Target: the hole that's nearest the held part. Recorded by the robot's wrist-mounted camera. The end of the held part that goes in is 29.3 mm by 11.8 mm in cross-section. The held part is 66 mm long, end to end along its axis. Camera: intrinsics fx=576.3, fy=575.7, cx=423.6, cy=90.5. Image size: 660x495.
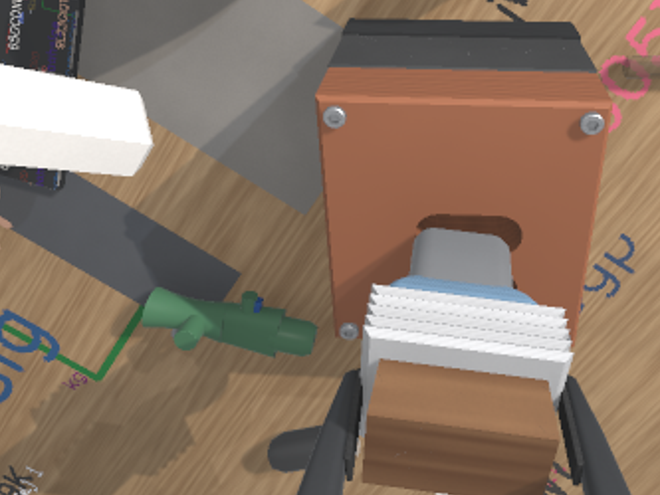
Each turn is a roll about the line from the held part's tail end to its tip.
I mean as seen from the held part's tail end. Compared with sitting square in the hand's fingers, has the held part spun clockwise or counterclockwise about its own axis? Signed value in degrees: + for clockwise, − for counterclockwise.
5

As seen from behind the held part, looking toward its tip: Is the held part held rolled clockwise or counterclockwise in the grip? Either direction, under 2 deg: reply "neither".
clockwise

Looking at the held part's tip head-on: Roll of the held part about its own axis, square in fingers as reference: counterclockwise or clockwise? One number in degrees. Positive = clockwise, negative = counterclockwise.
-5
